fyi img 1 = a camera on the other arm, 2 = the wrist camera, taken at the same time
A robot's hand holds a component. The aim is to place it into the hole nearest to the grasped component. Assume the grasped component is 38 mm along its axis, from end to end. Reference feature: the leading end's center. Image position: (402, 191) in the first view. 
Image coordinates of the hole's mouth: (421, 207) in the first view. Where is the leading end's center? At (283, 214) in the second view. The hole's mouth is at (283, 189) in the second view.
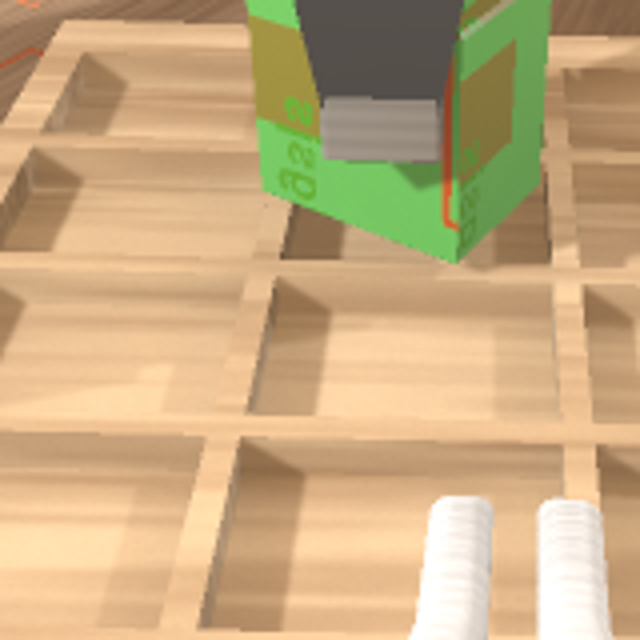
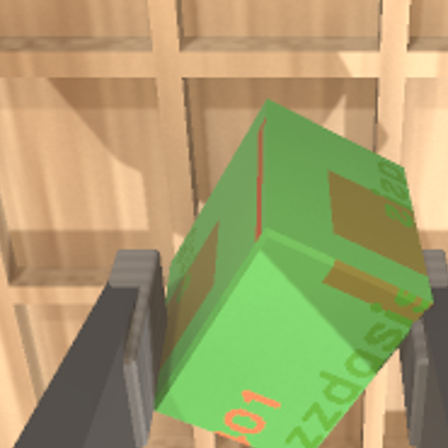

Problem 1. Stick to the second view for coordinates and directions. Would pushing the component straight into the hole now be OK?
Not yet. Twist the component 30 deg anticlockwise, as seen from its tail end. Shift the component 3.0 mm toward the viewer. Then slide it straight in.

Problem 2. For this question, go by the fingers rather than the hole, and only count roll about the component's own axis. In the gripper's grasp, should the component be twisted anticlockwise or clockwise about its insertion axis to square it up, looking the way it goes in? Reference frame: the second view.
Anticlockwise
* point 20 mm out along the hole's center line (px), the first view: (421, 96)
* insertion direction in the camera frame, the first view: [-0.04, 0.81, 0.58]
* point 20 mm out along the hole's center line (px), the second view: (279, 257)
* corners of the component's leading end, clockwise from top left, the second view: (268, 102), (397, 166), (296, 310), (176, 258)
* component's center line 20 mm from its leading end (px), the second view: (285, 284)
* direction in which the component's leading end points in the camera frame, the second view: [-0.03, -0.60, 0.80]
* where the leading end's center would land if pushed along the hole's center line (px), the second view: (284, 204)
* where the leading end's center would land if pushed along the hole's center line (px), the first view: (402, 207)
